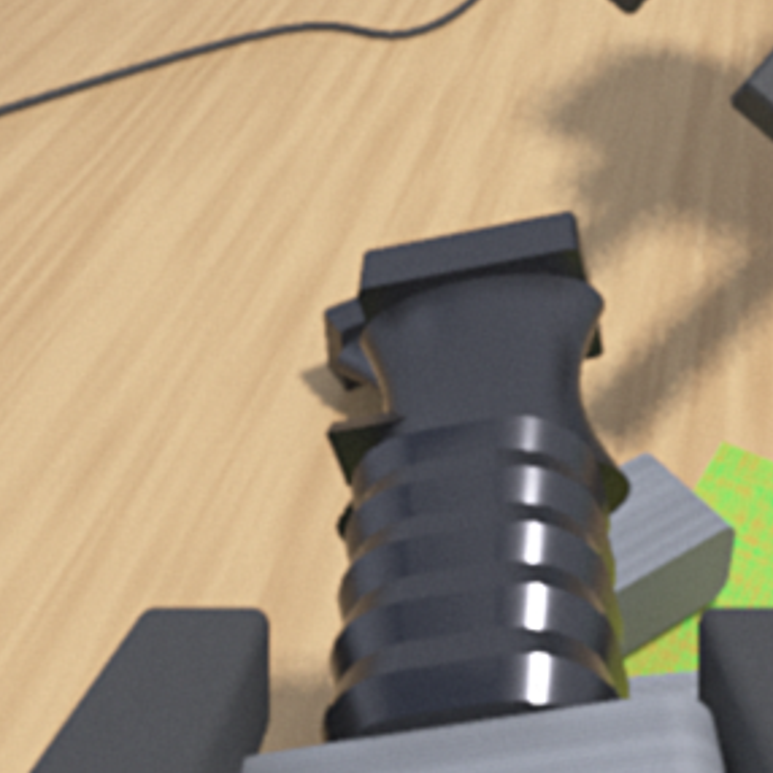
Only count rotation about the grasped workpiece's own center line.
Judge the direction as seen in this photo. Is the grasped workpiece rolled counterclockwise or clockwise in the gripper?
Counterclockwise

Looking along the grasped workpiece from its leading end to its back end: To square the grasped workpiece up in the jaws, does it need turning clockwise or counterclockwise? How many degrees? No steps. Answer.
Counterclockwise, 13°

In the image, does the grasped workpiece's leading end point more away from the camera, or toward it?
Away
